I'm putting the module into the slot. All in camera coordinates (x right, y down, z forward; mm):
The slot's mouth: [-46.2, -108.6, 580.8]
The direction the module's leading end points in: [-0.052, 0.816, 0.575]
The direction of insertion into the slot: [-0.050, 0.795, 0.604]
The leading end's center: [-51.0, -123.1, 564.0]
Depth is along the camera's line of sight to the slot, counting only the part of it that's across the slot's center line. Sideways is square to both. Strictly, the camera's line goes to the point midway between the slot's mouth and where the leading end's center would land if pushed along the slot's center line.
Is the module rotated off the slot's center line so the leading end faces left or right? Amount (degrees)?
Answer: 0°
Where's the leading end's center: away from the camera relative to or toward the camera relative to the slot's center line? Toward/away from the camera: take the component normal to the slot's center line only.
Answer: Toward
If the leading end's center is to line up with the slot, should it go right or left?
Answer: Right
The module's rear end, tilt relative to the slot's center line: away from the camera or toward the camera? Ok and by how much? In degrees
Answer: Away, 2°
